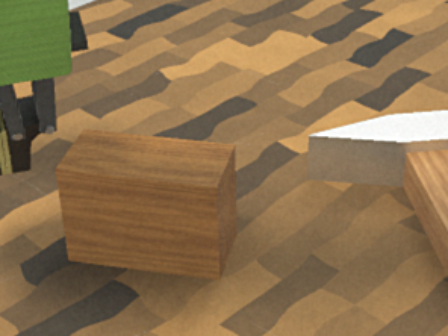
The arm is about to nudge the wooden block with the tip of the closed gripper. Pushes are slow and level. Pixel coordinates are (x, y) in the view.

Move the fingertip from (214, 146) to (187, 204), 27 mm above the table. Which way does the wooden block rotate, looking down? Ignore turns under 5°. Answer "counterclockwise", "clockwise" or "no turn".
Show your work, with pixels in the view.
In the view, it goes mostly down.
The center of mass is at (150, 203).
The push's line passes right of the center of mass.
Pushing down, right of the center of mass, turns it clockwise.
Answer: clockwise
